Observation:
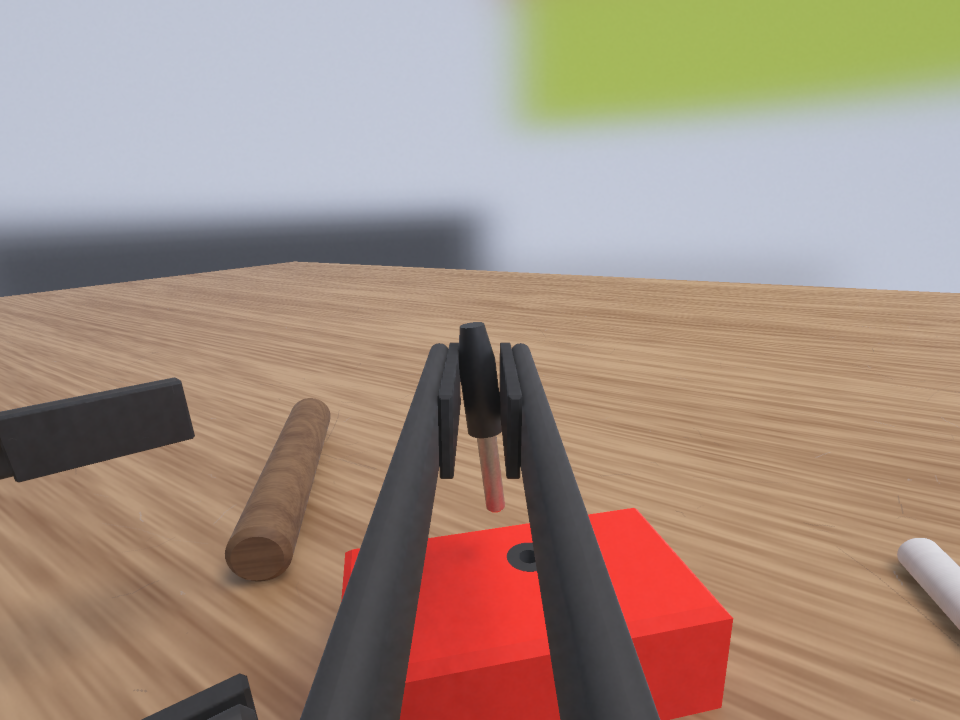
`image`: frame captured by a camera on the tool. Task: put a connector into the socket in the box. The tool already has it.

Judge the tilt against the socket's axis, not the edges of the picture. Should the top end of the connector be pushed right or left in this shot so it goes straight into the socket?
Right.
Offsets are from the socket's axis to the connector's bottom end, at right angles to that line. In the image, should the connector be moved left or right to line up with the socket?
Right
